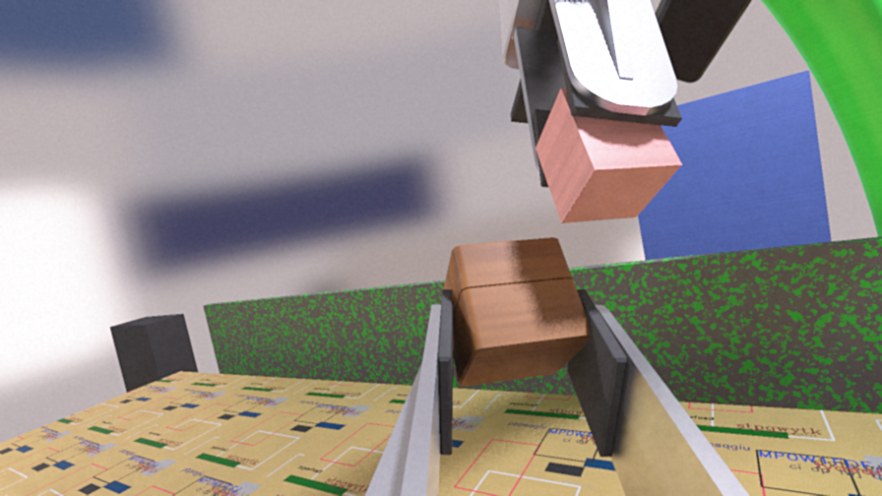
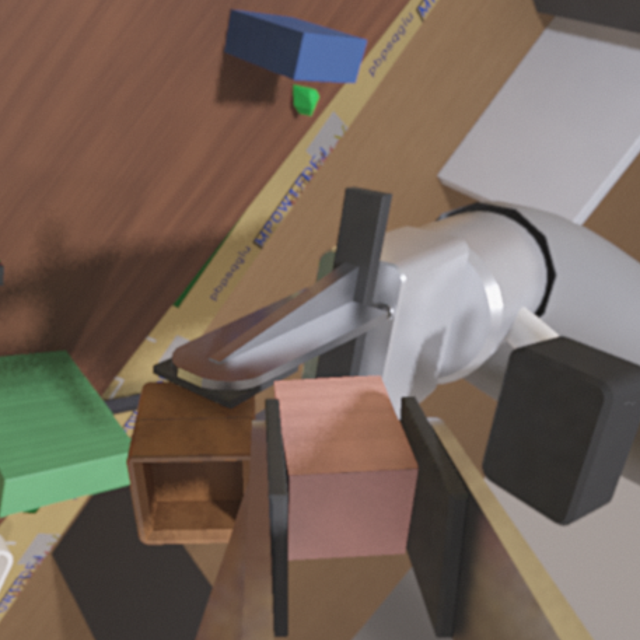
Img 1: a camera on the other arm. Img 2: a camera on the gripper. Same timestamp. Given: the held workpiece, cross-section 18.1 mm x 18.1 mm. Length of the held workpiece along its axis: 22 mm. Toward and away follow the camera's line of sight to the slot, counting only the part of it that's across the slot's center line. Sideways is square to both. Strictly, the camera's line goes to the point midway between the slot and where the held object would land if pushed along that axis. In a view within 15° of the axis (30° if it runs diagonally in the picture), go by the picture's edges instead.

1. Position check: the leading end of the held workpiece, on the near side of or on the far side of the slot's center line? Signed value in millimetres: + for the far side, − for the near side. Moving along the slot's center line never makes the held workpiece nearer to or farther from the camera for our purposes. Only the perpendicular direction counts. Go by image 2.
-21
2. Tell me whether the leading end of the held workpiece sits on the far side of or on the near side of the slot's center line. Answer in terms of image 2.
Near side
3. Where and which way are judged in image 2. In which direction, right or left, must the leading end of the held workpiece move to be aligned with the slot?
Left
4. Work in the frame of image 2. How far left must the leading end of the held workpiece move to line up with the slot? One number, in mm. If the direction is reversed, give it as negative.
25
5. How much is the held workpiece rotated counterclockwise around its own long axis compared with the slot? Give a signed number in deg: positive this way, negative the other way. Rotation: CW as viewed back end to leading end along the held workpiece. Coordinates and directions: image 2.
0
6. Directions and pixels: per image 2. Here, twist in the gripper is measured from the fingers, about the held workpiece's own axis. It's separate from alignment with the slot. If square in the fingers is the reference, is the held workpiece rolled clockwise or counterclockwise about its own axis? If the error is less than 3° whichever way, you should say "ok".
ok
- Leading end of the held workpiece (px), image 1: (617, 196)
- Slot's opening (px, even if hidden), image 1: (496, 268)
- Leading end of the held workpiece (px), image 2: (325, 419)
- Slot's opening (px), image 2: (195, 502)
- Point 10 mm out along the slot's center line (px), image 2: (191, 544)
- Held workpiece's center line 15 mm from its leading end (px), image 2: (341, 481)
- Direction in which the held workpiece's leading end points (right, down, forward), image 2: [-0.03, -0.53, 0.85]
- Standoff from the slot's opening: 1 mm
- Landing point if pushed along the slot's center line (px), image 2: (324, 417)
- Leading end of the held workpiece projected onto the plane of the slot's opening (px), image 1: (618, 198)
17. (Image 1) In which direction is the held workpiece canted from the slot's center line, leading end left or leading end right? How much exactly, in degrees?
1° left
